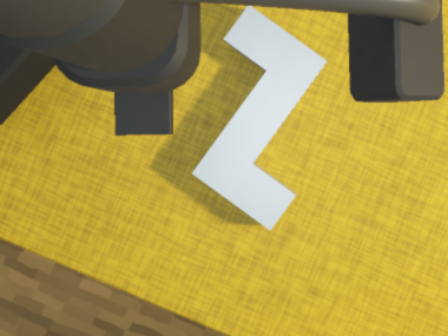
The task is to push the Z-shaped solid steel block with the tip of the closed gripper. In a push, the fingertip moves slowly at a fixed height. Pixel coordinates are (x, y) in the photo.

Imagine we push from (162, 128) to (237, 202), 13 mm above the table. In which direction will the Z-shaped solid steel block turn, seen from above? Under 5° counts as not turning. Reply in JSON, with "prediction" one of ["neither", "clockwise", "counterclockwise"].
{"prediction": "counterclockwise"}
